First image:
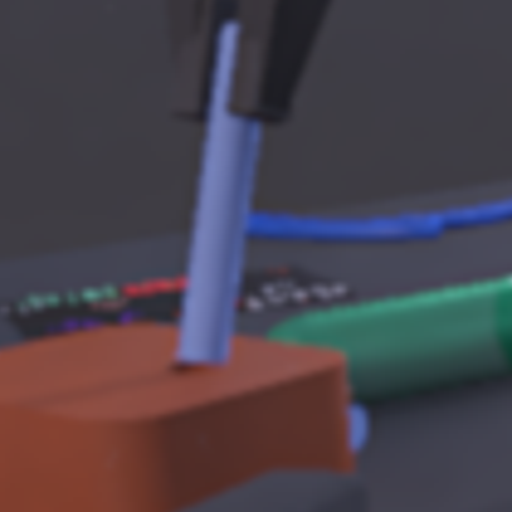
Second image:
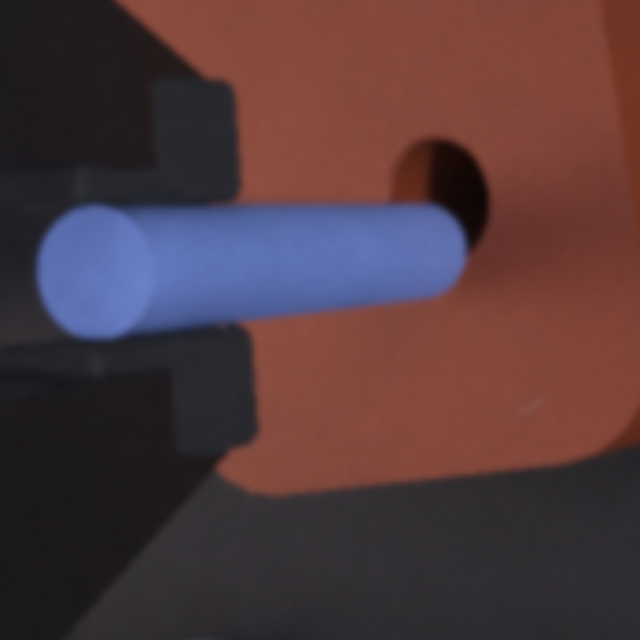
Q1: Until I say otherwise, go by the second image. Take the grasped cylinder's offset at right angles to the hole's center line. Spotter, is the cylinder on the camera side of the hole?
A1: No
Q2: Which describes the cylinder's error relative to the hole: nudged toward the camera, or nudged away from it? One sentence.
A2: It's nudged away from the camera.
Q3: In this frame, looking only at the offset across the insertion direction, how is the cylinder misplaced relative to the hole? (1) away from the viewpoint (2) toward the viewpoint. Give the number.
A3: 1
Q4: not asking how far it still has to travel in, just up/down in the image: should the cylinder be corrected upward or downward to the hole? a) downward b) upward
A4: b
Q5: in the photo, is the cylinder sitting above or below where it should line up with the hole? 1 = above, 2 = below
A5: 2
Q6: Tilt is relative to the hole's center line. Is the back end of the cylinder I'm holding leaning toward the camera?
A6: Yes.
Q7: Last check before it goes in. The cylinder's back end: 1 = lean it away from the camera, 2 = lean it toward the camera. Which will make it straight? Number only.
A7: 1
